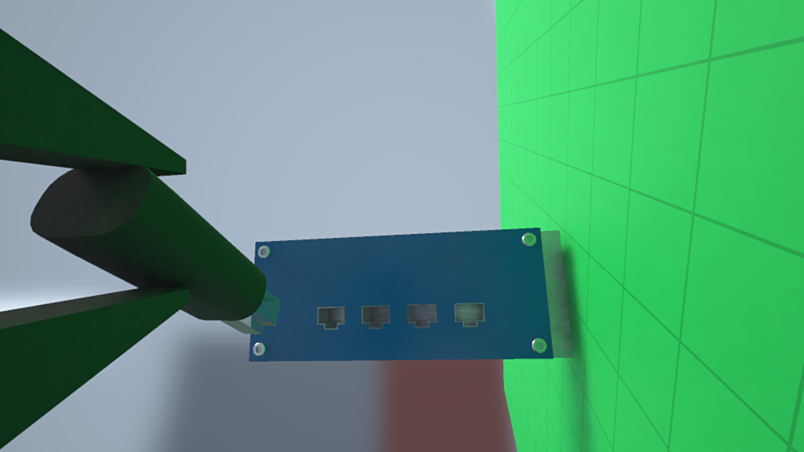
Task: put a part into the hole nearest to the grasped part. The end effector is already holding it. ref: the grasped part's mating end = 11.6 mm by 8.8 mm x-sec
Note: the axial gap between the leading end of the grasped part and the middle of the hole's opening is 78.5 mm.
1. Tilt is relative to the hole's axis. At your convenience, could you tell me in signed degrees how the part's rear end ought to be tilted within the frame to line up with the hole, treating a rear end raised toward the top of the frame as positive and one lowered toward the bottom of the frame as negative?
-18°
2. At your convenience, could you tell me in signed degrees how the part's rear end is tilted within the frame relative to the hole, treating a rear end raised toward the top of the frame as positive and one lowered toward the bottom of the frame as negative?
+18°
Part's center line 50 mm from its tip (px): (115, 215)
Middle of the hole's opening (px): (331, 315)
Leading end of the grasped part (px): (258, 313)
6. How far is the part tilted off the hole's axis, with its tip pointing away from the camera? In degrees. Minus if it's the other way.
0
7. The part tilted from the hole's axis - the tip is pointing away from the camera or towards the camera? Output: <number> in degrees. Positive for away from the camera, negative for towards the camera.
0
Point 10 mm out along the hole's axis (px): (323, 316)
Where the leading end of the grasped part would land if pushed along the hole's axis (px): (342, 312)
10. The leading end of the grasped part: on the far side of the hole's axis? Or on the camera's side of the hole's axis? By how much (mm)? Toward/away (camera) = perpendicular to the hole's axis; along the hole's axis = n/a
Camera's side, 5.3 mm
